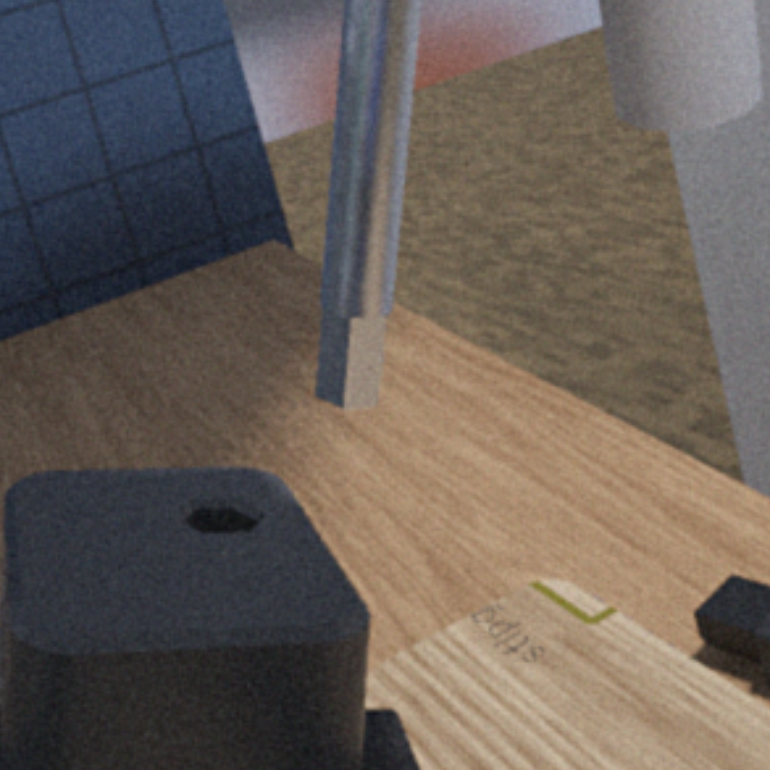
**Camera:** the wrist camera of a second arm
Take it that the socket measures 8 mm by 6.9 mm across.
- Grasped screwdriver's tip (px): (347,397)
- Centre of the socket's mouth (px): (220,515)
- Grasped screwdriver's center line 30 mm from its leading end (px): (373,109)
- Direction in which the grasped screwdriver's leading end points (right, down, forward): [-0.05, 0.97, 0.23]
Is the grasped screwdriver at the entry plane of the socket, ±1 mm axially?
No
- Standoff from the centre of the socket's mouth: 12.2 mm
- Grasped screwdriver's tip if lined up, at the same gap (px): (226,397)
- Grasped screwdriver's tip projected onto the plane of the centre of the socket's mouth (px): (340,512)
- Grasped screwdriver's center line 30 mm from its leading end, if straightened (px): (366,103)
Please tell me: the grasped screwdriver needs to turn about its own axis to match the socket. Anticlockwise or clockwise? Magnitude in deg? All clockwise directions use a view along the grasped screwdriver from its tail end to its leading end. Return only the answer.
Clockwise, 6 degrees
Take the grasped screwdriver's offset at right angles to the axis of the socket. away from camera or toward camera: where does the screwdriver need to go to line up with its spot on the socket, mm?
toward camera, 3.1 mm
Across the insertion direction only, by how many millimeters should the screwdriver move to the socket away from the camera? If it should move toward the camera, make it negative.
-3.1 mm
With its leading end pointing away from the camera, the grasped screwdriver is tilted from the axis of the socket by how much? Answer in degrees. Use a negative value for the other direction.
8
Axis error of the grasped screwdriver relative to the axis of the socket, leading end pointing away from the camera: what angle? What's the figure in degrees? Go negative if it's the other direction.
8
